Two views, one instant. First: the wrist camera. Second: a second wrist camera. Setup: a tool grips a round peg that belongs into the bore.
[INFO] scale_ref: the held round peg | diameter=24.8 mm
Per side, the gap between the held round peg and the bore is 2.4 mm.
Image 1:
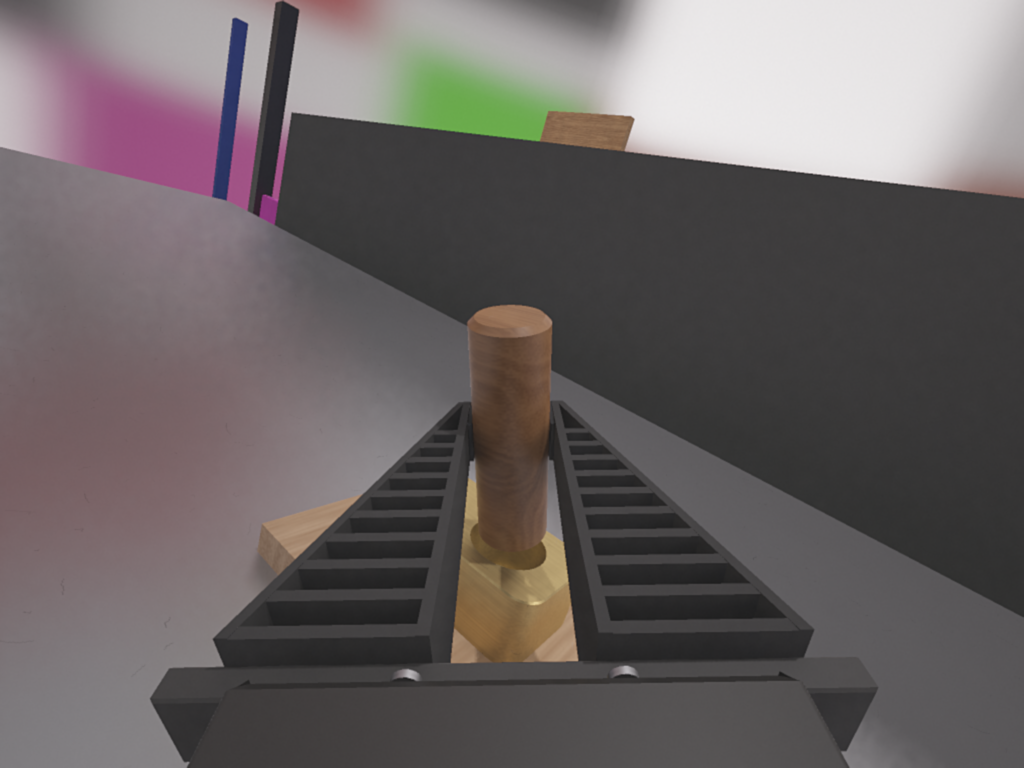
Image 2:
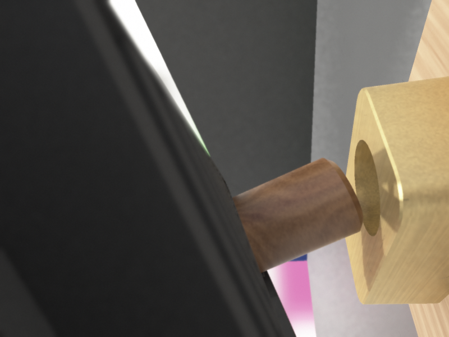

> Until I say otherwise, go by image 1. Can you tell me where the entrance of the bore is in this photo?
(508, 542)

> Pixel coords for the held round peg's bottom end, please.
(512, 530)

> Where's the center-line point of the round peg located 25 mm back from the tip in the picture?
(511, 474)

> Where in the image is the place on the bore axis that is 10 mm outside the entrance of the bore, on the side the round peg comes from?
(516, 520)

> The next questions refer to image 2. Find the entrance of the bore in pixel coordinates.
(365, 187)

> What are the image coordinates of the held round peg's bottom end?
(345, 191)

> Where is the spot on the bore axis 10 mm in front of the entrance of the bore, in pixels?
(331, 190)

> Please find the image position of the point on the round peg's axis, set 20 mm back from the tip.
(285, 217)

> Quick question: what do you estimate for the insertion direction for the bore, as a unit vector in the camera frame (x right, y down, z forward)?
[0.98, -0.09, -0.19]

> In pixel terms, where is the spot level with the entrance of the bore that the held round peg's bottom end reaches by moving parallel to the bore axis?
(366, 190)

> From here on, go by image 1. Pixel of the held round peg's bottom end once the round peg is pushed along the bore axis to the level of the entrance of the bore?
(507, 544)

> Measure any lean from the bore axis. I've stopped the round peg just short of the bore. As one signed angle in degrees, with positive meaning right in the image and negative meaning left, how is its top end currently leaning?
-15°

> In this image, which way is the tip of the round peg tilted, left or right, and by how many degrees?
Right, 15 degrees

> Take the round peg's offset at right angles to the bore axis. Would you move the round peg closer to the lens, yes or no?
No

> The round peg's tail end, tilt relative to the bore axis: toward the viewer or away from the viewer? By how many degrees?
toward, 13°

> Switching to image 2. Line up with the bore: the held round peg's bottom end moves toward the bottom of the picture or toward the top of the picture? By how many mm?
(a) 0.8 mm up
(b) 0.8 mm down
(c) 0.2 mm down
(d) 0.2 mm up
a

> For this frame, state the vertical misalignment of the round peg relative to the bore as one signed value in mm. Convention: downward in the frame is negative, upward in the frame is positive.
-0.8 mm
